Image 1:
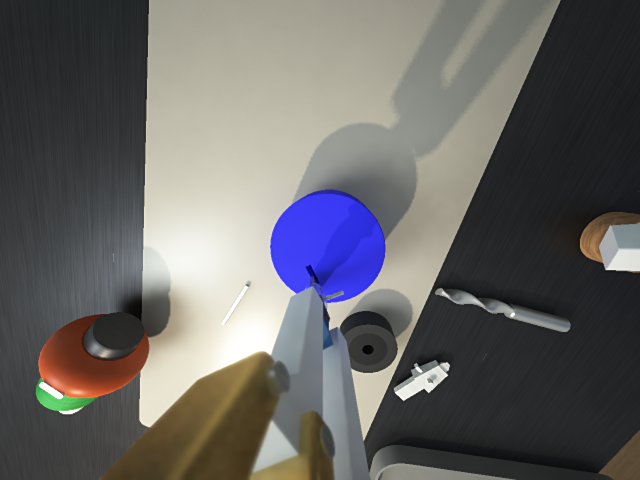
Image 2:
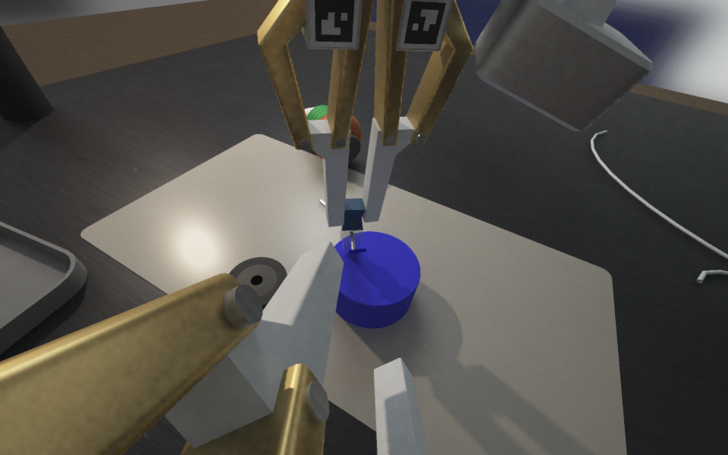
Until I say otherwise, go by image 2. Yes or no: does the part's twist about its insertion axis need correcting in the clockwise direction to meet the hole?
No
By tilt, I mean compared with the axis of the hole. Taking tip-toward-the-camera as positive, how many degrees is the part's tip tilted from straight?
-7 degrees
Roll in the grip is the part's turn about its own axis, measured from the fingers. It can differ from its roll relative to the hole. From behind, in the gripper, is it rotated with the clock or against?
with
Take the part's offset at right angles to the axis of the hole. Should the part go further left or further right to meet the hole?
right
